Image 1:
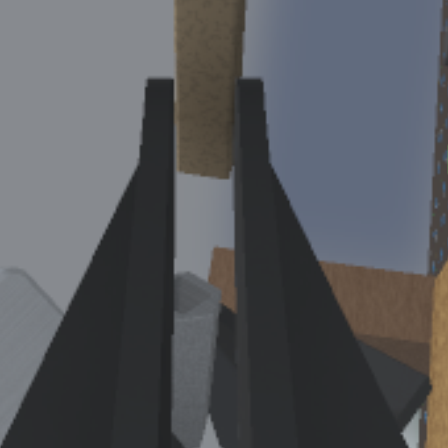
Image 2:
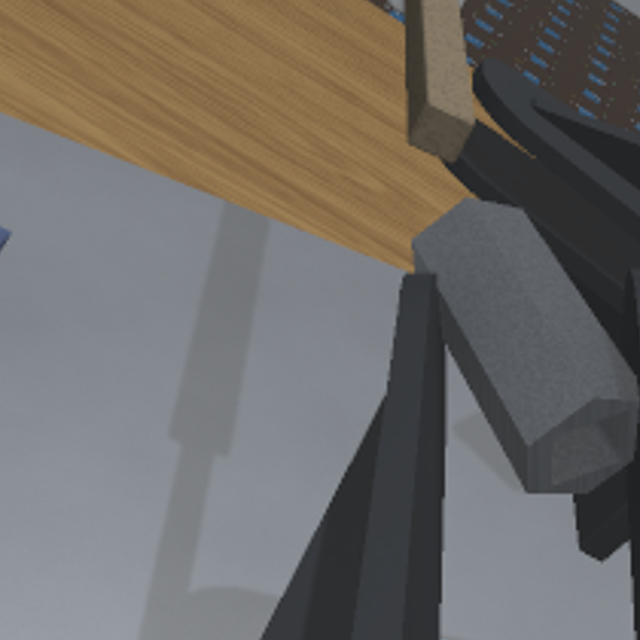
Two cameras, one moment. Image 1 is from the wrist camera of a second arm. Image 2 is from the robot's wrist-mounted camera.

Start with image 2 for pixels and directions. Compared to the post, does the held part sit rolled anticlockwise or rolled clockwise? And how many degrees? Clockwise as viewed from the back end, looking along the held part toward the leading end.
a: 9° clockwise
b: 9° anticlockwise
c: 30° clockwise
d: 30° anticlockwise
d

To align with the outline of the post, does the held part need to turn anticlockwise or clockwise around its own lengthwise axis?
clockwise

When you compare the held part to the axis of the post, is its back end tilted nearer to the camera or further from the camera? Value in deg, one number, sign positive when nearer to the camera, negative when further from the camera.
-11

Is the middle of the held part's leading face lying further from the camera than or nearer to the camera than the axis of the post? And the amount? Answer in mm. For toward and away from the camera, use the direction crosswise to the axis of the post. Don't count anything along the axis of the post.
3.1 mm nearer

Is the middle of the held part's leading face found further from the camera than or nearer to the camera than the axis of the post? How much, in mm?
3.1 mm nearer

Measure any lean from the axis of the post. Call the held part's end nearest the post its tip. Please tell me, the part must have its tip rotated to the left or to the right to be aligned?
To the right.
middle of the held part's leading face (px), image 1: (181, 294)
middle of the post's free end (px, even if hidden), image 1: (207, 158)
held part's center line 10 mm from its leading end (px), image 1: (176, 347)
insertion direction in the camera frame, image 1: [0.03, -0.64, -0.77]
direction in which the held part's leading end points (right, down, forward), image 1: [0.09, -0.87, -0.49]
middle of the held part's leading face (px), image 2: (467, 248)
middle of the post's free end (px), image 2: (441, 133)
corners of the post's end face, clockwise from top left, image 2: (430, 105), (471, 124), (452, 161), (411, 143)
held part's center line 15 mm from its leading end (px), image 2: (532, 354)
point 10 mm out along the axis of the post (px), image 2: (444, 172)
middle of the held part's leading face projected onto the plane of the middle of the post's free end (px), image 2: (453, 108)
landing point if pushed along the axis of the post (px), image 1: (178, 153)
